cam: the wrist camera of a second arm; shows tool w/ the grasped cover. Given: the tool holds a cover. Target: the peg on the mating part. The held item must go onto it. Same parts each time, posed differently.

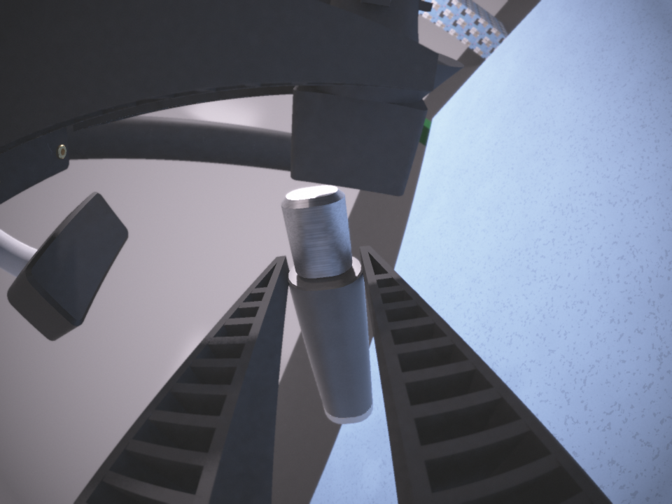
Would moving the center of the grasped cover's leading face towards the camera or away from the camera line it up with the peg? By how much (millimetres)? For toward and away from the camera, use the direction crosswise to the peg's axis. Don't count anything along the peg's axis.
Away, 1.1 mm

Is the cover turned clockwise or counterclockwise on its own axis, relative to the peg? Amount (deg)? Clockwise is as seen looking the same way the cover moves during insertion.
Clockwise, 8°

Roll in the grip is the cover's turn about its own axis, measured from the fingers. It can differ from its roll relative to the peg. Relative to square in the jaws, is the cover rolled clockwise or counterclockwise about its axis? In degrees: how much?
Clockwise, 15°
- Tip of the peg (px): [311, 192]

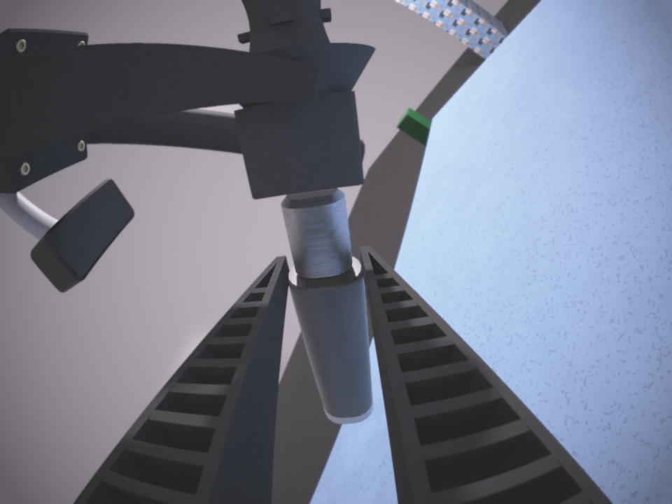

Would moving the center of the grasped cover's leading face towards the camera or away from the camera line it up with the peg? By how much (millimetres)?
0.0 mm

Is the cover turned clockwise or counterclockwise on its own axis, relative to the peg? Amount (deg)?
0°

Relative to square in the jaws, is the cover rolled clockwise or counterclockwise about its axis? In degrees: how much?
0°
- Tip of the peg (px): [311, 192]

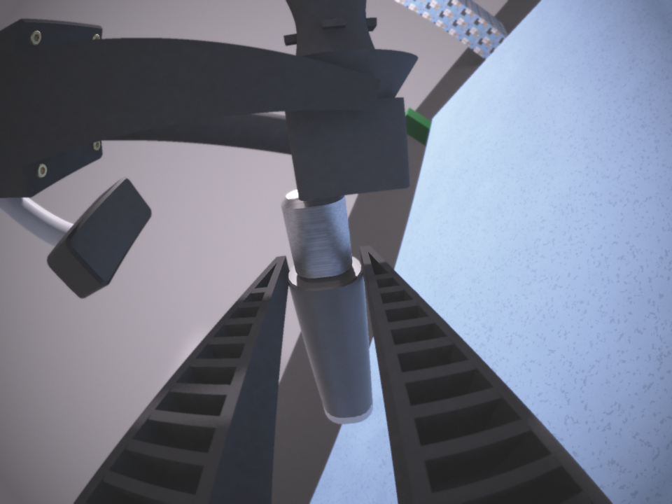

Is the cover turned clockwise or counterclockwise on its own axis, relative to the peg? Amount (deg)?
Counterclockwise, 2°

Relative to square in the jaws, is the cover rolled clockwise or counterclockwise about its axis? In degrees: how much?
0°
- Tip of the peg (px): [311, 192]

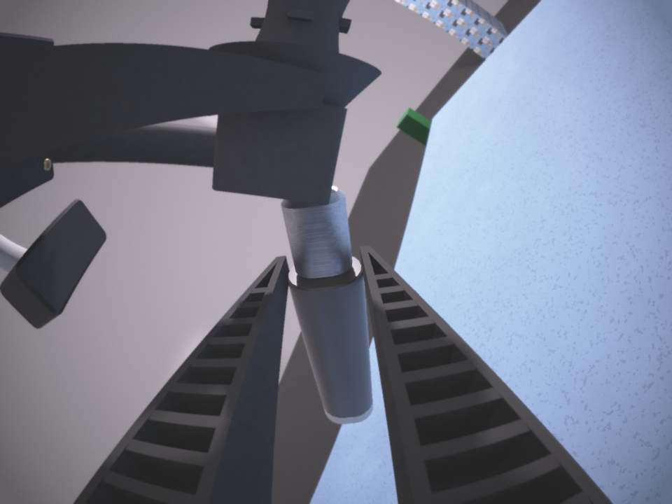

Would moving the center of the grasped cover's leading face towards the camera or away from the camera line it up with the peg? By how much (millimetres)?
Away, 3.6 mm

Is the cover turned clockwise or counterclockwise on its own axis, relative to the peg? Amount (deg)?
Counterclockwise, 2°

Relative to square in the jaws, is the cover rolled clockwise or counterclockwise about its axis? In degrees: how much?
Clockwise, 7°
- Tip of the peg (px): [311, 192]

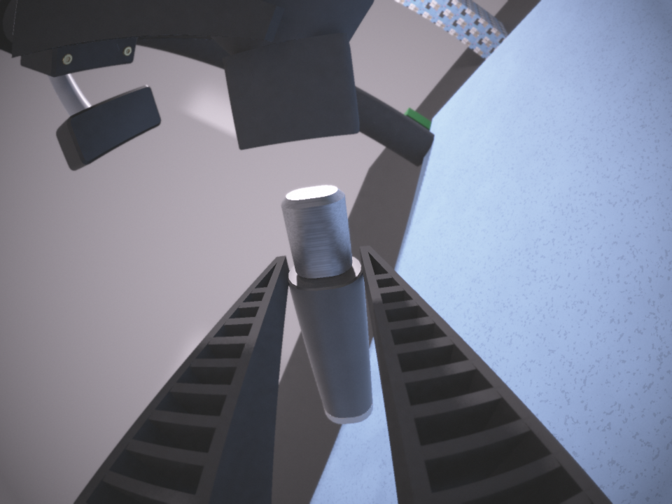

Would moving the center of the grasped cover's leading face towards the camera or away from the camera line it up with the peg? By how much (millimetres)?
Away, 2.8 mm

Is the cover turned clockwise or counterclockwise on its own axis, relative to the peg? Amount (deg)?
Clockwise, 6°

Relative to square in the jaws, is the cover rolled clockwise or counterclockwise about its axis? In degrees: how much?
Counterclockwise, 14°
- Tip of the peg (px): [311, 192]

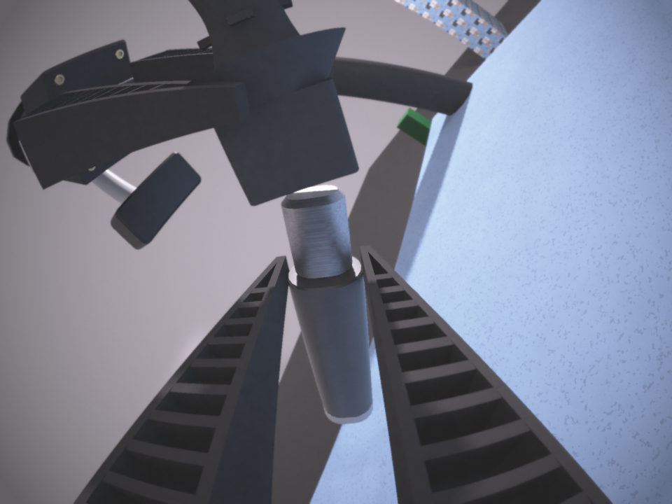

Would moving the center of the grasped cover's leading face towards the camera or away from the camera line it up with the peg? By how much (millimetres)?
Away, 1.1 mm

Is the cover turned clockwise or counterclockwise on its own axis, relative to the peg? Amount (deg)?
Counterclockwise, 3°

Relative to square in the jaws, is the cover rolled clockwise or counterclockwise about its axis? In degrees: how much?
Counterclockwise, 29°
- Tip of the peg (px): [311, 192]

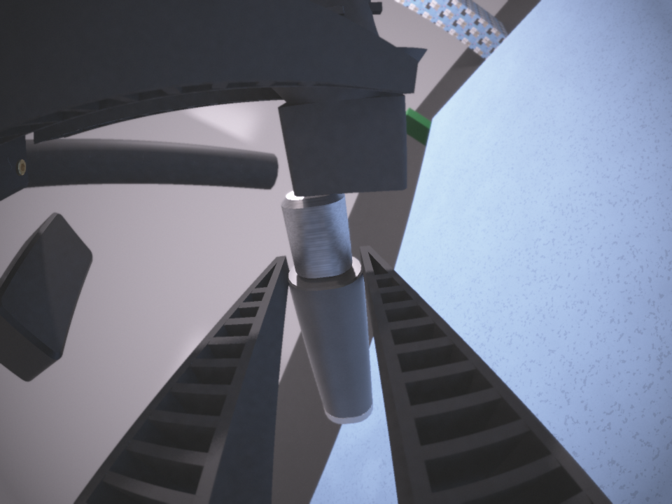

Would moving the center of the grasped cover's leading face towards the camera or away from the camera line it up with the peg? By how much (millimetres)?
Away, 0.8 mm

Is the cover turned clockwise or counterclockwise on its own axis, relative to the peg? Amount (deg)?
Clockwise, 6°

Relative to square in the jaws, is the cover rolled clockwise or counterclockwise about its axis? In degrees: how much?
Clockwise, 29°
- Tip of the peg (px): [311, 192]

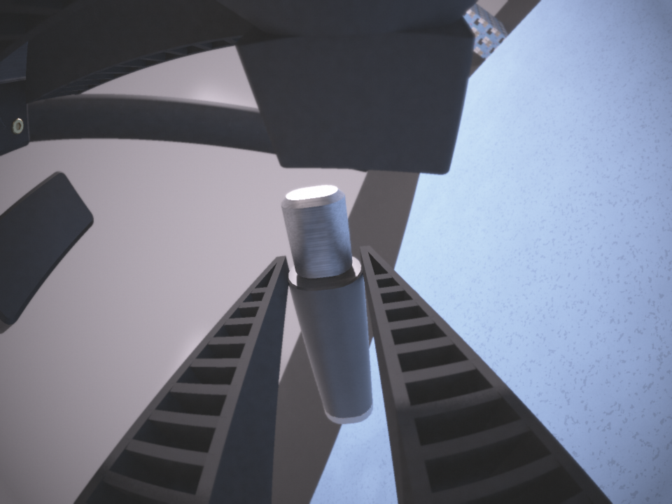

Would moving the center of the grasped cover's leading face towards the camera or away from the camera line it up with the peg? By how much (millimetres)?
Away, 26.8 mm

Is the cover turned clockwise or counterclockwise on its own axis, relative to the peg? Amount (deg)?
Clockwise, 15°
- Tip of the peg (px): [311, 192]
